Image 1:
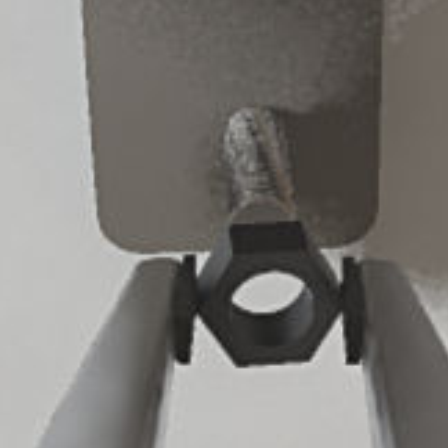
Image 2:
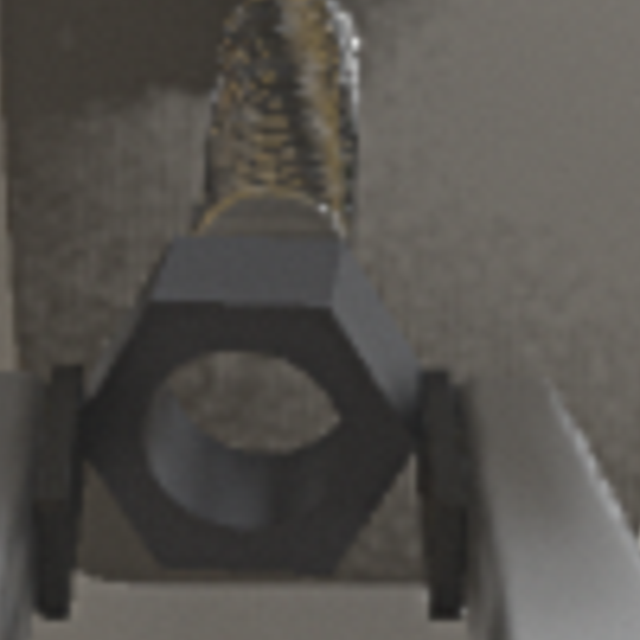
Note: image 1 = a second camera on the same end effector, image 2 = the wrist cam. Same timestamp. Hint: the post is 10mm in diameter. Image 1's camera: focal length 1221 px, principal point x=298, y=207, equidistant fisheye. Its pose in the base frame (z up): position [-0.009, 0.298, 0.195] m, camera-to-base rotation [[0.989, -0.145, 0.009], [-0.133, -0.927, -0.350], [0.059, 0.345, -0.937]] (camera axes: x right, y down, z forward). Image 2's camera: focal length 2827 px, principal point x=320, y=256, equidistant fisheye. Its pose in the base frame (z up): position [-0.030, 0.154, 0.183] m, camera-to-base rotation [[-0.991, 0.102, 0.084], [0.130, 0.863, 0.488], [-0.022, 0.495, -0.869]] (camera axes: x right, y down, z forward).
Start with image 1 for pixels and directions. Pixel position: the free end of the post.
x=261, y=229

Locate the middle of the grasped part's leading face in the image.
x=264, y=277

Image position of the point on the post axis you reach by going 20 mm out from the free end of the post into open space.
x=266, y=300

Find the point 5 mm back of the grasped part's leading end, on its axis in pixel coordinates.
x=269, y=296

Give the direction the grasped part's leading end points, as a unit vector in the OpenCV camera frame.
[-0.13, -0.43, 0.89]

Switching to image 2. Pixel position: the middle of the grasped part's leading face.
x=261, y=368

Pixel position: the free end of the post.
x=270, y=263

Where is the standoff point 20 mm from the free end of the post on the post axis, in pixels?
x=256, y=421

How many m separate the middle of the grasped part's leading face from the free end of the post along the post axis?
0.0138 m

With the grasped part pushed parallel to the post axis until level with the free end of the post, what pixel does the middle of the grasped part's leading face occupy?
x=271, y=262

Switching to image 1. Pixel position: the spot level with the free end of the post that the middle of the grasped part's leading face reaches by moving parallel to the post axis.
x=261, y=230

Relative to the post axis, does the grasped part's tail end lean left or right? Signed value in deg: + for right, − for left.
4

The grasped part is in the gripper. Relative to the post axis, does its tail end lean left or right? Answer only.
right

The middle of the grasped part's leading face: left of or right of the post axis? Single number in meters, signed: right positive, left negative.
0.0000
